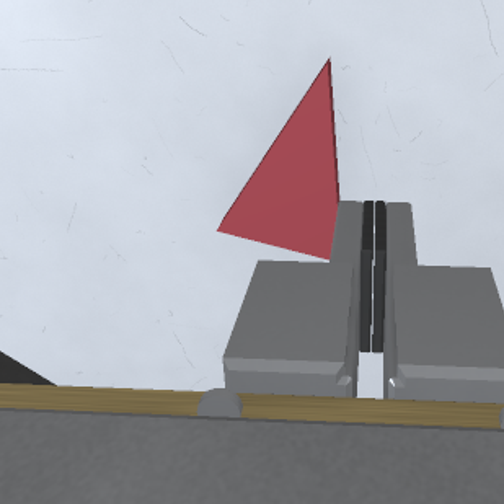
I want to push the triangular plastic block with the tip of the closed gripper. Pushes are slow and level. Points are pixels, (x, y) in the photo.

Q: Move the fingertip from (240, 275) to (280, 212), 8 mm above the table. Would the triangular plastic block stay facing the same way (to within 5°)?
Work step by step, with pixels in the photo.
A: In the photo, it goes mostly up.
The center of mass is at (296, 184).
The push's line passes through the center of mass.
Pushing up, through the center of mass, slides it with almost no turn.
Answer: Yes.
